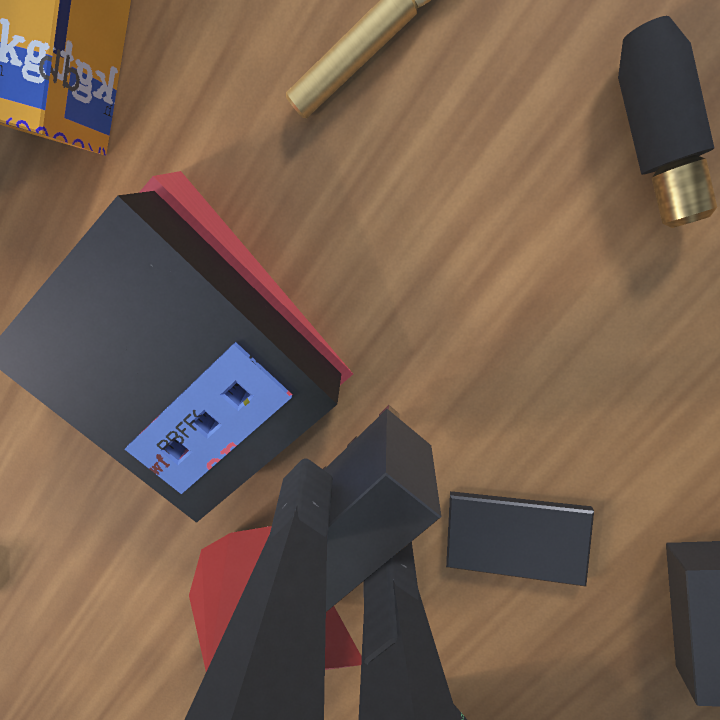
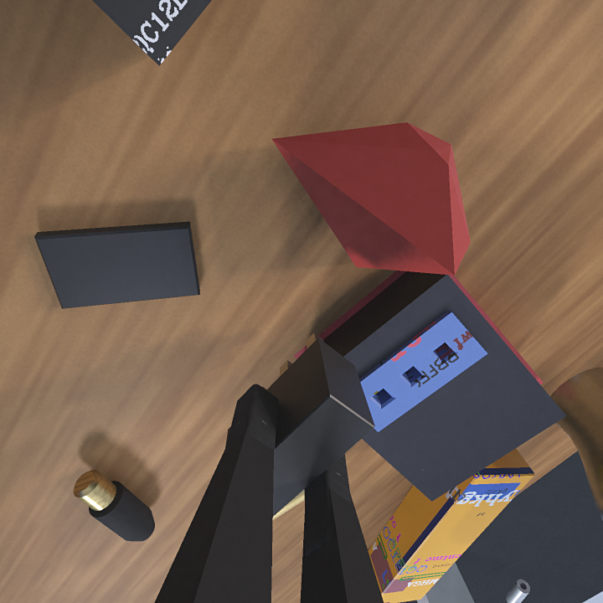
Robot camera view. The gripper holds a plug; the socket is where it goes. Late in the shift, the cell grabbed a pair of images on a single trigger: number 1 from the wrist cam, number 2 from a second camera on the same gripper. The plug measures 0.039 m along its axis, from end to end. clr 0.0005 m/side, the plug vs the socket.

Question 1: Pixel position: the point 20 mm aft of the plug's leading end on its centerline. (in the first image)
[351, 492]

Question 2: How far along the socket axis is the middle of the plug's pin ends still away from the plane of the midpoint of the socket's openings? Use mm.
2 mm

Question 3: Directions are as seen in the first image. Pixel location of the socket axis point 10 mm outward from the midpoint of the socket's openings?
[192, 445]

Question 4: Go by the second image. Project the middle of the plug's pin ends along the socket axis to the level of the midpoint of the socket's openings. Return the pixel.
[288, 364]

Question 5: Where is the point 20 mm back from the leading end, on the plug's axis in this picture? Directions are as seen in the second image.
[290, 409]

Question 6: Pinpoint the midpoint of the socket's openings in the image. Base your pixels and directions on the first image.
[205, 424]

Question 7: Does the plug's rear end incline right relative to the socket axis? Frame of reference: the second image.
Yes

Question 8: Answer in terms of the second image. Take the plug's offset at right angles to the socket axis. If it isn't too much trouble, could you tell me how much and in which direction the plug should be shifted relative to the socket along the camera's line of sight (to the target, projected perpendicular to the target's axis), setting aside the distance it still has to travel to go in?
14 mm away from the camera

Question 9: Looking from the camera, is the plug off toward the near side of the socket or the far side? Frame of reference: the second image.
Near side

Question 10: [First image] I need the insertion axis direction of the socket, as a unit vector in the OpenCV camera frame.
[0.02, -0.37, 0.93]

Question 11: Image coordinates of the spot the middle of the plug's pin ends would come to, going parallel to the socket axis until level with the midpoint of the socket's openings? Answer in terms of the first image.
[357, 441]

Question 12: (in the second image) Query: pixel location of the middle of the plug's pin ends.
[288, 367]

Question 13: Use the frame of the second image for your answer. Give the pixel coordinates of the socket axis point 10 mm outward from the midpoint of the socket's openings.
[421, 395]

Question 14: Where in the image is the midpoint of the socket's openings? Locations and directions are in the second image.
[412, 376]

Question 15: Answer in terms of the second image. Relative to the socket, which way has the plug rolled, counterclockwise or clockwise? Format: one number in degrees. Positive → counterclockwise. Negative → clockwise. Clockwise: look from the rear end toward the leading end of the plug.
6

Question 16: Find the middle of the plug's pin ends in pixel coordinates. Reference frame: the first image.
[357, 444]
